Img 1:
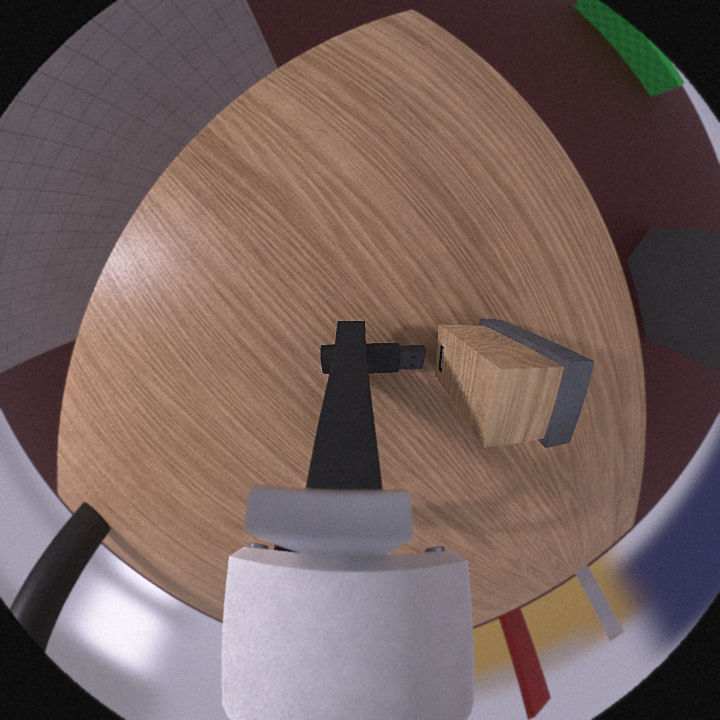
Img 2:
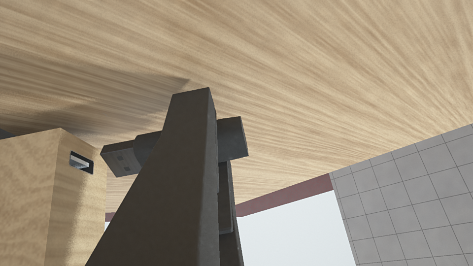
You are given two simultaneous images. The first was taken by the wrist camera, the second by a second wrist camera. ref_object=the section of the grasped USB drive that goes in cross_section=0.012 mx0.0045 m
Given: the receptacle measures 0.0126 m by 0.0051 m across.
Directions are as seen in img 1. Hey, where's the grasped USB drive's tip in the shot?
[423, 357]

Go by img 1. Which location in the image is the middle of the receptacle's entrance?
[441, 358]

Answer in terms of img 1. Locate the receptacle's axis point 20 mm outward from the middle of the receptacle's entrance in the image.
[400, 359]

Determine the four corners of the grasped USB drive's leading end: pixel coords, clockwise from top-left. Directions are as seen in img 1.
[424, 344], [426, 351], [422, 369], [420, 362]

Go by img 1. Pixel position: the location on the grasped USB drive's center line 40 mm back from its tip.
[338, 359]

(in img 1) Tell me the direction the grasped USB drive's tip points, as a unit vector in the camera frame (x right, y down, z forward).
[1.00, -0.02, 0.00]

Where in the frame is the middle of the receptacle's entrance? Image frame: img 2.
[82, 163]

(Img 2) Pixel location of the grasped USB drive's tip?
[109, 161]

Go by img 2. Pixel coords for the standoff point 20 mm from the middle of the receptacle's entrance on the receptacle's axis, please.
[137, 152]

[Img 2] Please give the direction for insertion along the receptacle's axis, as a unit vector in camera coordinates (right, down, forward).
[-0.98, 0.19, 0.06]

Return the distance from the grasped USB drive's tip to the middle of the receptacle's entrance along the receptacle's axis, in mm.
9 mm

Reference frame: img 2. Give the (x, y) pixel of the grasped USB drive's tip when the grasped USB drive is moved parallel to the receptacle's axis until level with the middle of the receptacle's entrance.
[84, 166]

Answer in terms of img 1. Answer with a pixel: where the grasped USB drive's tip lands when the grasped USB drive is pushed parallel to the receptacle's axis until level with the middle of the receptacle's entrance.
[442, 357]

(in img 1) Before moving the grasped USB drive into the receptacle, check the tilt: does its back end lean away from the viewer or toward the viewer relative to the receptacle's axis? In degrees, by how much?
Toward, 0.2°

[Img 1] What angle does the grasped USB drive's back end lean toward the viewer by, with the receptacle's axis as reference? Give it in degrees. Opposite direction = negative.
0.2

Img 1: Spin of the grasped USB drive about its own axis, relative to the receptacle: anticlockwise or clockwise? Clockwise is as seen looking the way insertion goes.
Clockwise
